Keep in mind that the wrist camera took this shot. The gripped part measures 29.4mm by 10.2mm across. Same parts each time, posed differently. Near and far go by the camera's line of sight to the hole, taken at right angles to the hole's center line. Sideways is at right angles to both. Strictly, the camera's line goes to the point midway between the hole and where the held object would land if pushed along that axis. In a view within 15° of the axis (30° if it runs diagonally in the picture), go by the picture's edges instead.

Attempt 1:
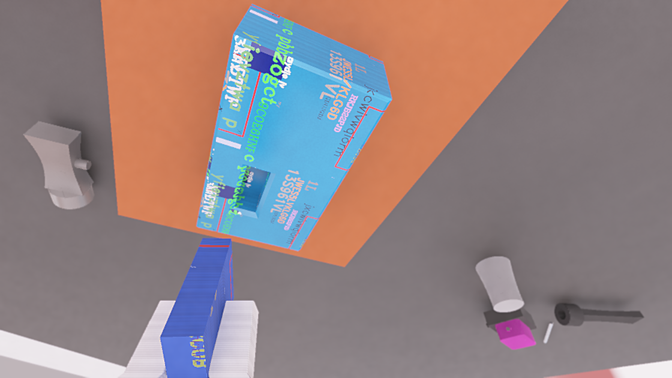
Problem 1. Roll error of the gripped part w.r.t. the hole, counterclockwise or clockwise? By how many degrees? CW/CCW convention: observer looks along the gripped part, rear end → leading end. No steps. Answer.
16° counterclockwise
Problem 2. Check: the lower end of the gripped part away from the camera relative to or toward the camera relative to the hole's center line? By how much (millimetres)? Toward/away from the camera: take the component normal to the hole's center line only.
3.7 mm away
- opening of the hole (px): [250, 193]
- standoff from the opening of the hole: 39.3 mm

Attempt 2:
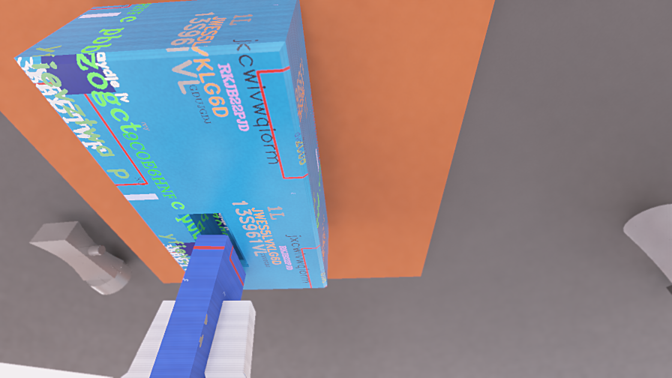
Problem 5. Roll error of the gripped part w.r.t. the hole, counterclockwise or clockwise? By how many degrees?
3° clockwise
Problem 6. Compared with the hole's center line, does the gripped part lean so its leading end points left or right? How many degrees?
1° left
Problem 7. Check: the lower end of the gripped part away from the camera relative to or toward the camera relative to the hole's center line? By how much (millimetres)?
6.5 mm away
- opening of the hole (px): [217, 243]
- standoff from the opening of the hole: 0.8 mm

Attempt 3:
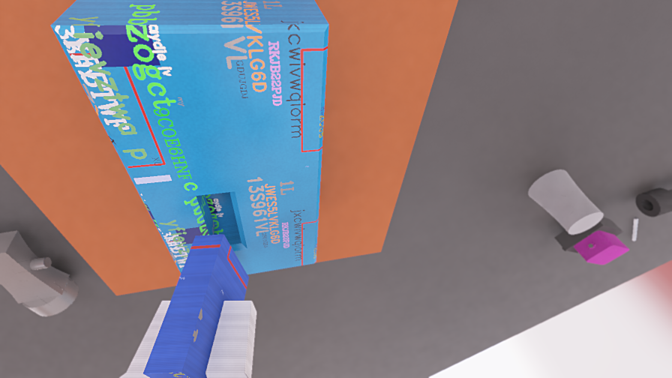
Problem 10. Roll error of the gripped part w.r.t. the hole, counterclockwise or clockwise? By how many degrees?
10° counterclockwise
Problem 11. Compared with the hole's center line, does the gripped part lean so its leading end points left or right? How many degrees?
13° right
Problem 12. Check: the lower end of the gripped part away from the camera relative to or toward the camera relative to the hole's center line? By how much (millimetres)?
11.8 mm away
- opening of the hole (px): [220, 226]
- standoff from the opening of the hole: 6.1 mm

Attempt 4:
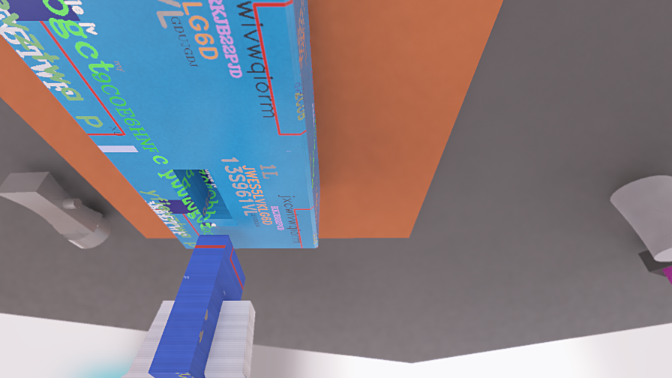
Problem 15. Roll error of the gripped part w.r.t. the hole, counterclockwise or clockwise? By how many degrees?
0°
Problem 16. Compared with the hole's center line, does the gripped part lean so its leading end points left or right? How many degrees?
4° right
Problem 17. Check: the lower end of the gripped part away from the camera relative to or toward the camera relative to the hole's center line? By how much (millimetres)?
20.7 mm away
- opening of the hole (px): [204, 201]
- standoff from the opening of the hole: 10.2 mm

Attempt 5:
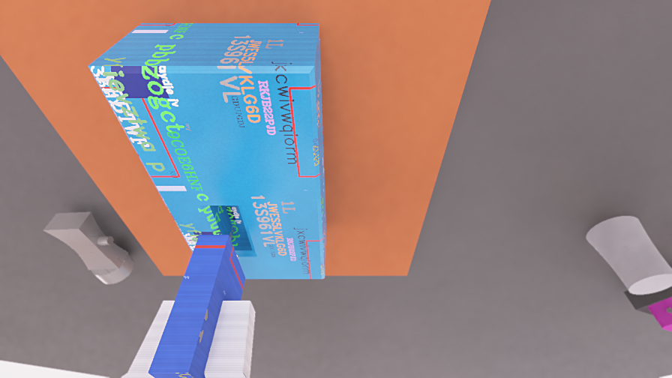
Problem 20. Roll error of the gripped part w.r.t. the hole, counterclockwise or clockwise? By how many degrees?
0°
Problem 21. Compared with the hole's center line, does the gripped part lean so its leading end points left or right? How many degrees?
0°
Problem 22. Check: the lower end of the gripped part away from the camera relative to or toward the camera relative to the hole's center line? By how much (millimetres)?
0.0 mm
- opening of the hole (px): [231, 233]
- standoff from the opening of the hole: 11.6 mm

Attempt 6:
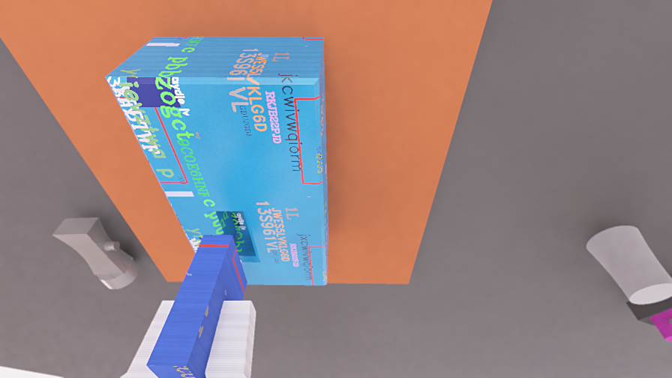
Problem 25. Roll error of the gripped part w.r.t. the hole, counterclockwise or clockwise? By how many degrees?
0°
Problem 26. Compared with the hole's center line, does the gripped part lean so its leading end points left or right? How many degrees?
2° right
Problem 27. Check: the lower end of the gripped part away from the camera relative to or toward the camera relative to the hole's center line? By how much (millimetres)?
2.2 mm toward
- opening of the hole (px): [236, 238]
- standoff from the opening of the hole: 12.1 mm

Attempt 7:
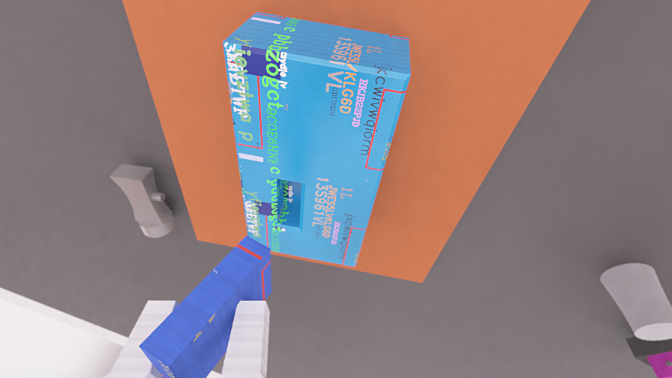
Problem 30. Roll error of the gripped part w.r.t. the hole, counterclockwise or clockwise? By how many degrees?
0°
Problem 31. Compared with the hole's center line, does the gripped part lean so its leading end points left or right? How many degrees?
19° right
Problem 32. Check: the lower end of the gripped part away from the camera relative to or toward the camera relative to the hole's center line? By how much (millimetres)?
0.1 mm toward
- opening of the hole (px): [287, 208]
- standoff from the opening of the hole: 31.4 mm

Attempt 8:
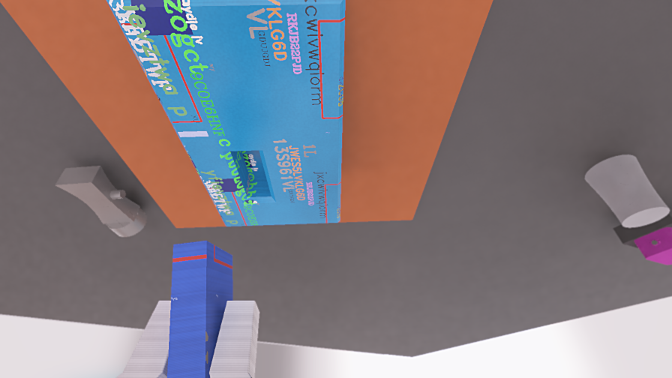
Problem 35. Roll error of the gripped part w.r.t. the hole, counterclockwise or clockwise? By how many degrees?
0°
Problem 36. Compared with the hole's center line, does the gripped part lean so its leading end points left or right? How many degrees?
10° left
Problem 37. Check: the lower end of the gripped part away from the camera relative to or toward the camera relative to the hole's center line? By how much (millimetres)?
6.2 mm away
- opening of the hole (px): [252, 179]
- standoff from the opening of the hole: 30.6 mm
